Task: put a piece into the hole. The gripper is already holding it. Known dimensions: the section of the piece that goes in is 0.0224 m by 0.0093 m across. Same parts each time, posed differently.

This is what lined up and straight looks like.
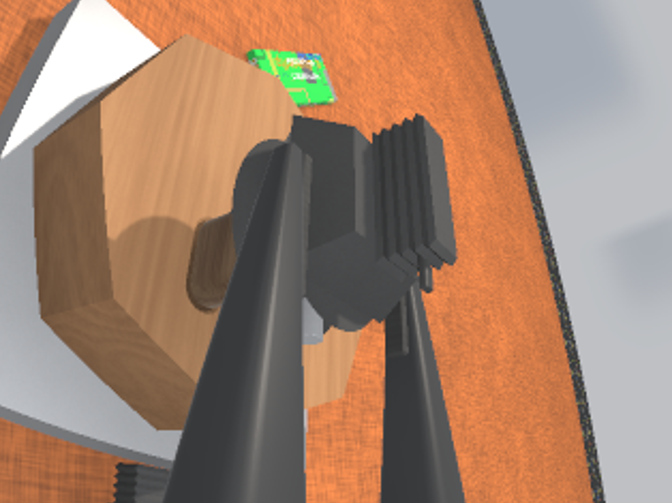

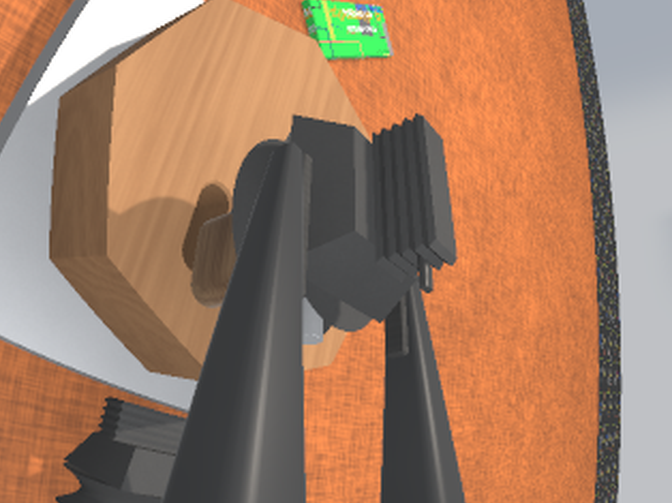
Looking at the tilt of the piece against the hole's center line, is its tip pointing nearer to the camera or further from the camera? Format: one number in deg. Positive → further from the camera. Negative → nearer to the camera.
-7

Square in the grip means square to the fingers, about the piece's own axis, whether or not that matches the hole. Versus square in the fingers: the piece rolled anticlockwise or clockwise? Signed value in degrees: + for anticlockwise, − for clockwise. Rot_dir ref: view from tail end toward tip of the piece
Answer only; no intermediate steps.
0

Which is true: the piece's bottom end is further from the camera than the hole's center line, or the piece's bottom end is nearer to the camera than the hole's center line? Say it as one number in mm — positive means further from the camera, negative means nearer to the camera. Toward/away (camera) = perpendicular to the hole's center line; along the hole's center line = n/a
-4.3

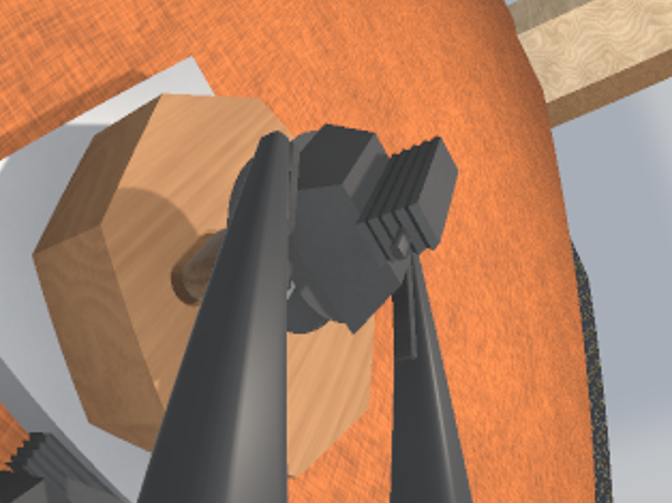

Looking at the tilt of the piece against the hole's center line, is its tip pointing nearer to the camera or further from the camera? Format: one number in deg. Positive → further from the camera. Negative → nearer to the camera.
0

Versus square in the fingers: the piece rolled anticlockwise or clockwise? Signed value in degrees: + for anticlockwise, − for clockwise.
-30

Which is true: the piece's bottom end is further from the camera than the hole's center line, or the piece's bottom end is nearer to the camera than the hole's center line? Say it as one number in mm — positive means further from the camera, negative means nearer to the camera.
-0.2

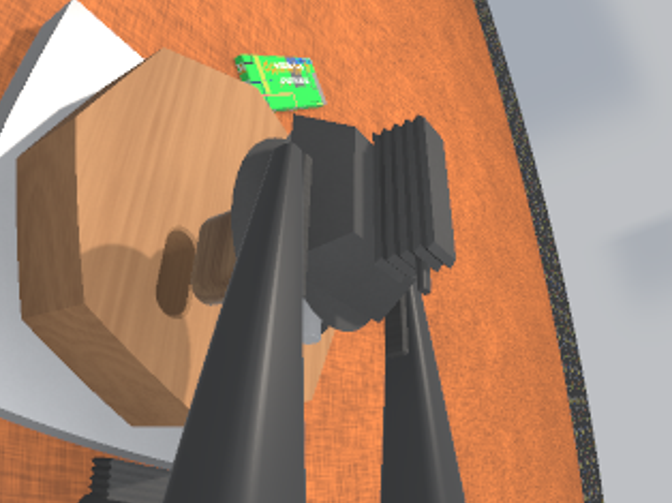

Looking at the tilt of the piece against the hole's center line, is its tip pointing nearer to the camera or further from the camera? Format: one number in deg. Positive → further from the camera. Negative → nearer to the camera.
0

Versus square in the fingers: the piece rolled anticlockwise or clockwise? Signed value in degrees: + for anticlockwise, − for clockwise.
0

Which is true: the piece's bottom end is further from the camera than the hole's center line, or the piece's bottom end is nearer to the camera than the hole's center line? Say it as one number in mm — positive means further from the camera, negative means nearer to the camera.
0.1

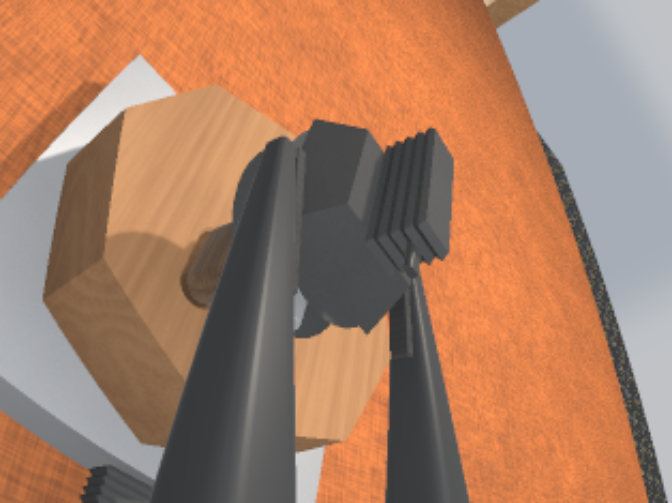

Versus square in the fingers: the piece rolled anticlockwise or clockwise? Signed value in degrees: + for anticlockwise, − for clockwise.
-19

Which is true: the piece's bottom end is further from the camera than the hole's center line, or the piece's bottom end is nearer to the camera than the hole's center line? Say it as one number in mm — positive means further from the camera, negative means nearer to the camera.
-2.4

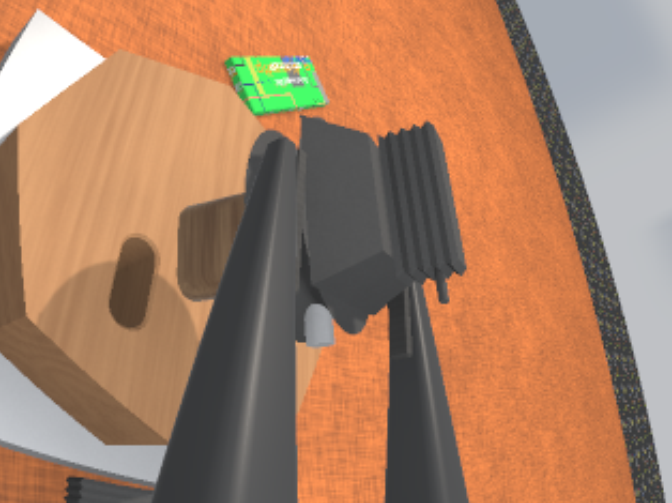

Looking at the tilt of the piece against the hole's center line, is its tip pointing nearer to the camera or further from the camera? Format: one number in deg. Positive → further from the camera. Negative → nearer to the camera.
-14

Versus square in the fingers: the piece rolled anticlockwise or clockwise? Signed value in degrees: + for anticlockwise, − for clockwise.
12

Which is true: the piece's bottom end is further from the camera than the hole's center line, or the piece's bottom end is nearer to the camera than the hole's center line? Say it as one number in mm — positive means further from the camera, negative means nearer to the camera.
7.0

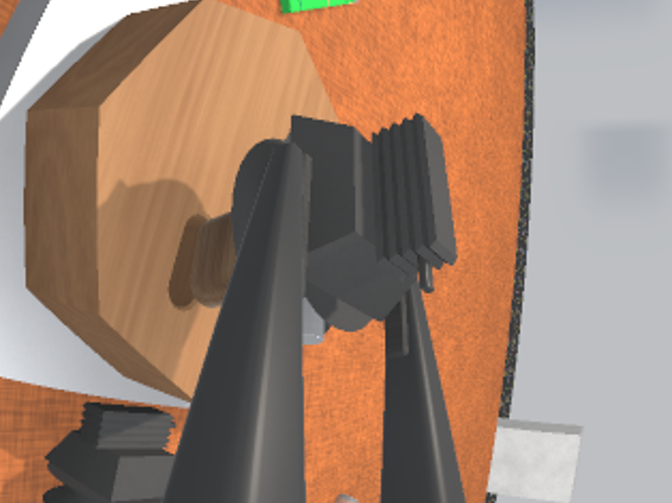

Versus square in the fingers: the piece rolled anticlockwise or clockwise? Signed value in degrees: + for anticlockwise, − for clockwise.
1

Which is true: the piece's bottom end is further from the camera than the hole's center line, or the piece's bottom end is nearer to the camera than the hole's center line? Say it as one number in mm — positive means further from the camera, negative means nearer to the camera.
-0.1

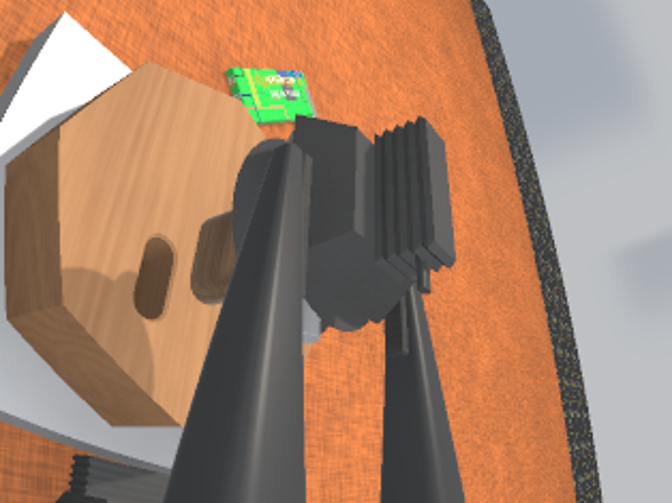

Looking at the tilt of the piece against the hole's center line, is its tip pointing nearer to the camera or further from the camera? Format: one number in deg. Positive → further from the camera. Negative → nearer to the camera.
0

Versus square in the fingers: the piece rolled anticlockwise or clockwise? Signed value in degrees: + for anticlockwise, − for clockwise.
-1

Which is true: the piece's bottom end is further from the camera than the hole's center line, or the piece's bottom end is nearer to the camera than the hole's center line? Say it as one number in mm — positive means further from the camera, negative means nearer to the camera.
0.0
